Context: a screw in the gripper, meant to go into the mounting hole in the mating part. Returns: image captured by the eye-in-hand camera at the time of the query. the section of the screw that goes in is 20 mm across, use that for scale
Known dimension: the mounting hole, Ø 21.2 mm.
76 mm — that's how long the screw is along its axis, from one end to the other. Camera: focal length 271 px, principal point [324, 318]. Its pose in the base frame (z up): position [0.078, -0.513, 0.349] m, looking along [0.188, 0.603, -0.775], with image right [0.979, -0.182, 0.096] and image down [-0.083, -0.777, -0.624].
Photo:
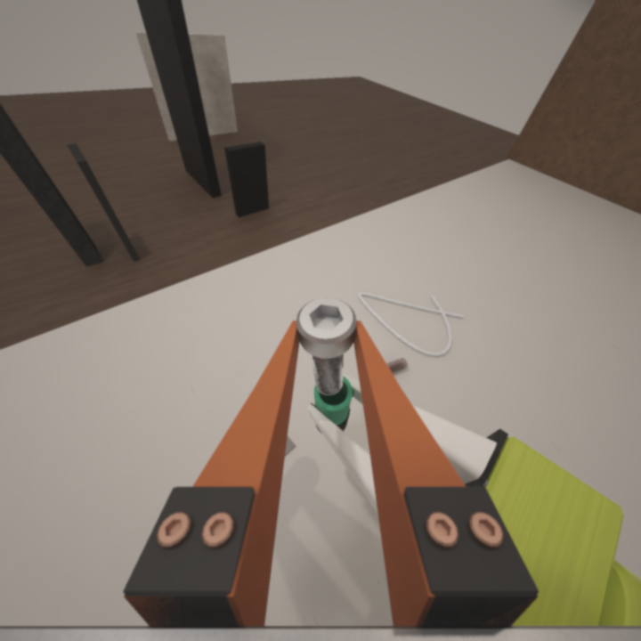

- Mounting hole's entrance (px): [333, 390]
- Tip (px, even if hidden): [328, 383]
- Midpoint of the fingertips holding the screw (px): [326, 330]
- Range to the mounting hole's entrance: 20.4 cm
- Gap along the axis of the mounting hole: 3.3 mm
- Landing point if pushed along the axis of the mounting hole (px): [328, 384]
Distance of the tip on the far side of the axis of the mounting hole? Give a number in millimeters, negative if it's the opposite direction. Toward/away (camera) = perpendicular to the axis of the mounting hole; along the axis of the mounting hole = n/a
4.3
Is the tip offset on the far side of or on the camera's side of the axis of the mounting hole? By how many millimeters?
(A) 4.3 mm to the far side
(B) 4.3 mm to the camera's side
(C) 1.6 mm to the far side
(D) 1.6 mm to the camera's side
A
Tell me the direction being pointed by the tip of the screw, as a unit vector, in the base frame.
[0.12, -0.03, -0.99]
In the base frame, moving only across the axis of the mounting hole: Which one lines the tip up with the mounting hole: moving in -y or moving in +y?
-y
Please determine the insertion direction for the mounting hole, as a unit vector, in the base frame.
[0.11, 0.05, -0.99]
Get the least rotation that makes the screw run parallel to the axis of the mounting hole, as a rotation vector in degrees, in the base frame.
[4, 1, 1]
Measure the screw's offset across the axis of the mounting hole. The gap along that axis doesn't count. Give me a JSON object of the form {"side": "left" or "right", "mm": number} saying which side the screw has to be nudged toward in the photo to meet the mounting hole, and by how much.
{"side": "right", "mm": 3.5}
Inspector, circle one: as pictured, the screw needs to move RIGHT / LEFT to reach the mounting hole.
Right
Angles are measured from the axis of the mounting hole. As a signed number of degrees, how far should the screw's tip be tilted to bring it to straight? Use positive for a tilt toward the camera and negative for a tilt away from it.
-4.2°
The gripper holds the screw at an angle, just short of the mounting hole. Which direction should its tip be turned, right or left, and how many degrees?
Left, 1.9 degrees
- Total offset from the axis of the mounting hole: 5.6 mm
